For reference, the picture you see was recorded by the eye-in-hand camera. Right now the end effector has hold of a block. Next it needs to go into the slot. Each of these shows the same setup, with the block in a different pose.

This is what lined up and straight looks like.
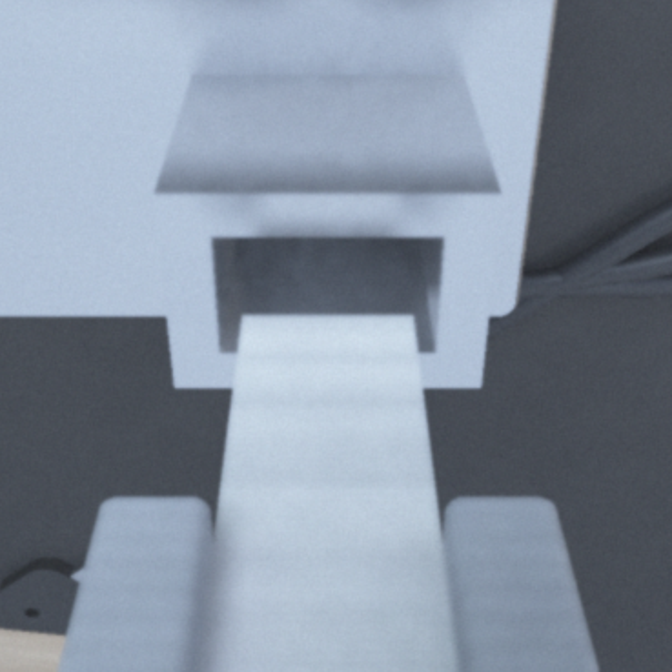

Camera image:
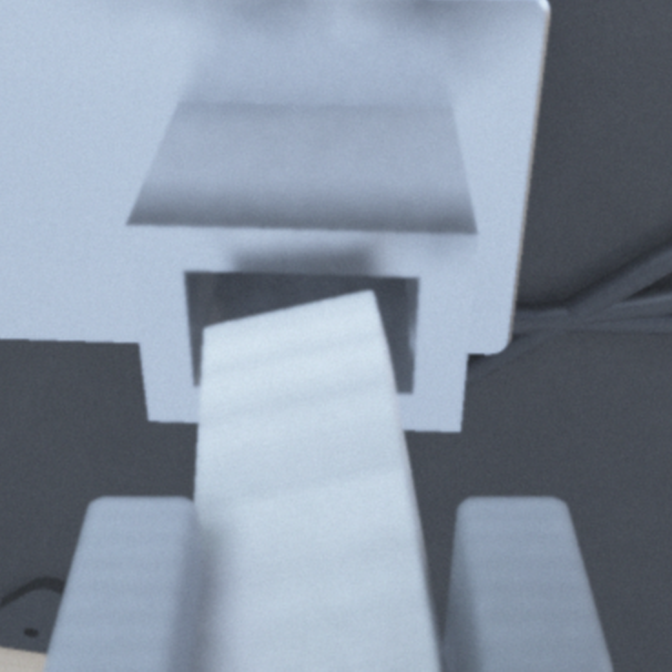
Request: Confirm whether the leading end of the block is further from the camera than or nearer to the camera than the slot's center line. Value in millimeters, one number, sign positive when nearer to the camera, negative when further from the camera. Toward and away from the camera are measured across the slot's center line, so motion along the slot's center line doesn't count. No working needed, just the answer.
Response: +4

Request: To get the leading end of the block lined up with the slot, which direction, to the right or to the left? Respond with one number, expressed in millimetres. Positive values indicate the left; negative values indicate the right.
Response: 0

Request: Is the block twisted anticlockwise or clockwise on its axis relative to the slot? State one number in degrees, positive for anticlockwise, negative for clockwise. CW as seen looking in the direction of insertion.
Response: +12

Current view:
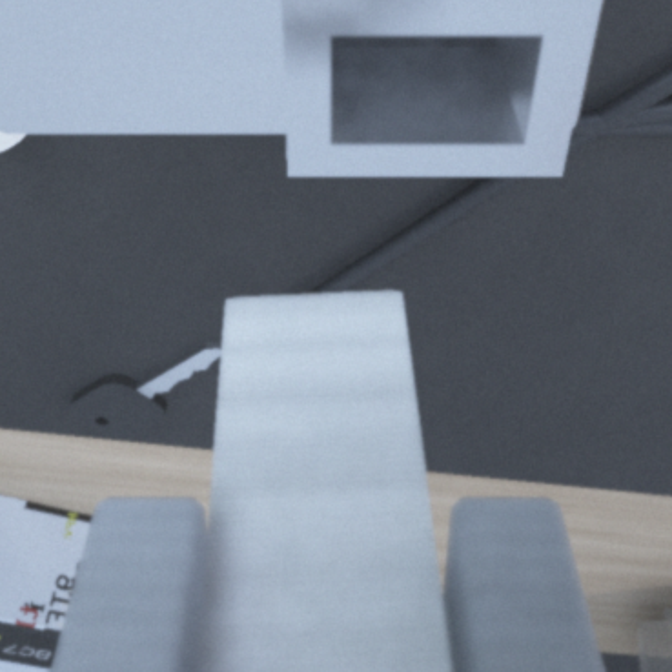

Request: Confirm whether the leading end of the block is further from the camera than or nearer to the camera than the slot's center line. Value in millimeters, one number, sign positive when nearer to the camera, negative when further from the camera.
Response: -6

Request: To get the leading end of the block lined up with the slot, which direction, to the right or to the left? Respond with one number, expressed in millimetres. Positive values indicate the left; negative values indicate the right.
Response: -13

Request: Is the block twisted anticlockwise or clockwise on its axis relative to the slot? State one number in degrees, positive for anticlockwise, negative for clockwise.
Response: +1

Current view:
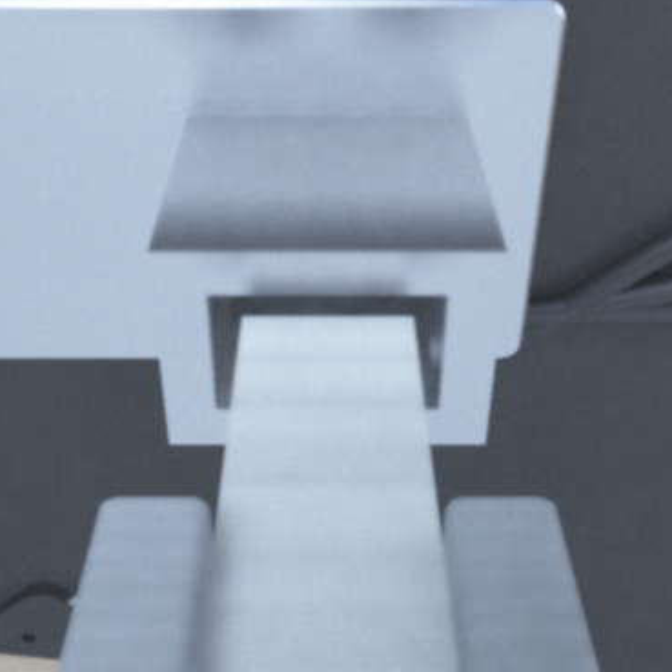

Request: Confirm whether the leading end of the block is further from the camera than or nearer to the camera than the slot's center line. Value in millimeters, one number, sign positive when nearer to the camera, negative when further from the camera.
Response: +3

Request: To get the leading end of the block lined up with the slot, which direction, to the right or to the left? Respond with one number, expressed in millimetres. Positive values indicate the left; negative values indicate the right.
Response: 0

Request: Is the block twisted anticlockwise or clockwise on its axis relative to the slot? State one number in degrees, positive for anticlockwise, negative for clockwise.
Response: 0

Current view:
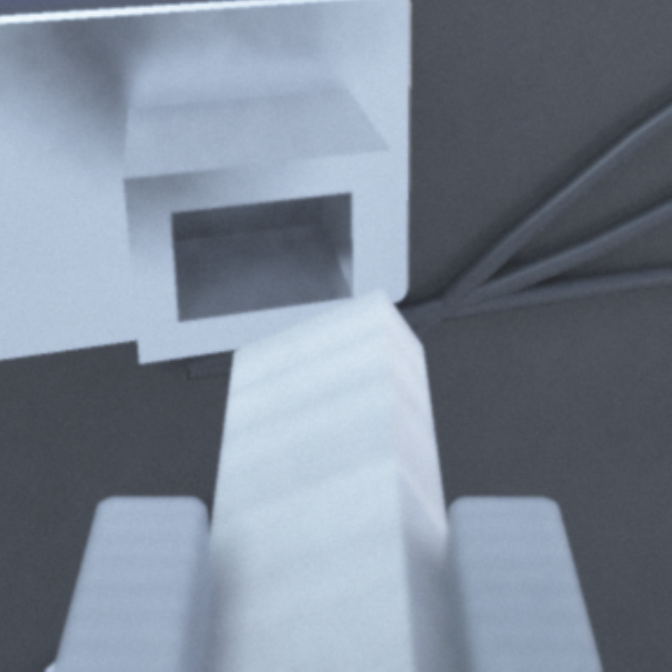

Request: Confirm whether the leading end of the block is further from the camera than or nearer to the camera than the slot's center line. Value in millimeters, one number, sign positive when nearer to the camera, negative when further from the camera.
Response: +5

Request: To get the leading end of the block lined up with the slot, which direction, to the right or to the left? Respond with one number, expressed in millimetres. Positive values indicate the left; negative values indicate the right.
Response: +4

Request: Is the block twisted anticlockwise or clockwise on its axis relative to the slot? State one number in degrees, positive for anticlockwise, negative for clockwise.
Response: +30

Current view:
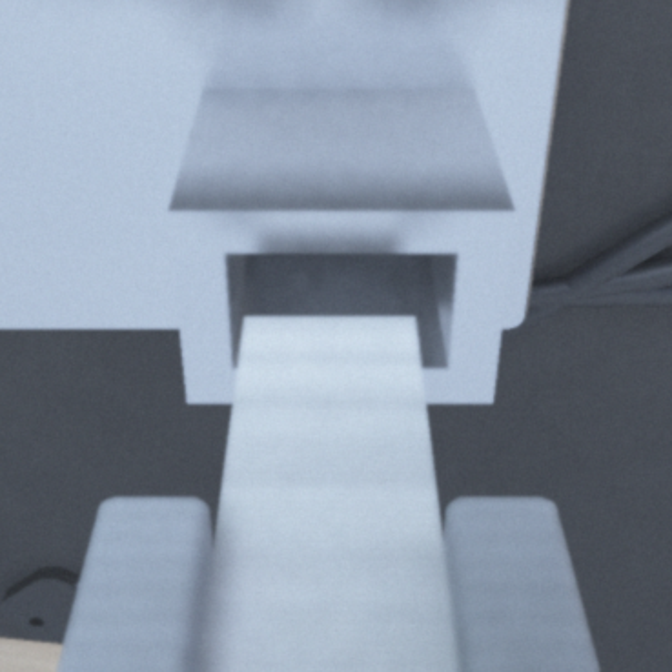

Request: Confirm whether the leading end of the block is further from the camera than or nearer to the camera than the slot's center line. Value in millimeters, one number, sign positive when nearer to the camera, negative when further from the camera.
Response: +1

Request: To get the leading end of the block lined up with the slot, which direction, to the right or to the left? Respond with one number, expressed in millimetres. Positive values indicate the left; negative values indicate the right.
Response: -1

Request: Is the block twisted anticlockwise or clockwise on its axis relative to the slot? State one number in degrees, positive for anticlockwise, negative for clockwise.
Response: 0

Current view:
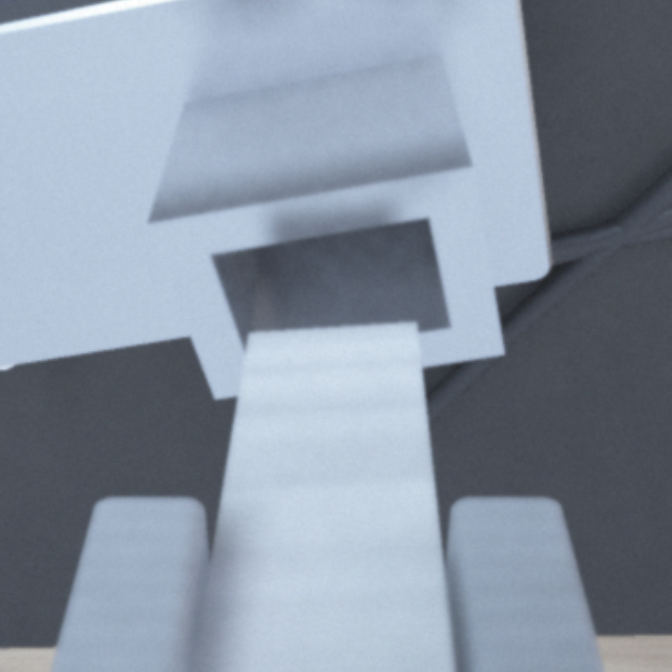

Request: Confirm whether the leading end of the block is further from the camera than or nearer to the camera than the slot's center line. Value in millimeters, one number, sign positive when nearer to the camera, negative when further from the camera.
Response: 0

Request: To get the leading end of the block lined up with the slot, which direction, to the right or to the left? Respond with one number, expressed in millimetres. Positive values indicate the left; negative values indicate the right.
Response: 0

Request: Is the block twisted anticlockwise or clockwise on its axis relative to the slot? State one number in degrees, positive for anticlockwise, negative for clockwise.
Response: -6
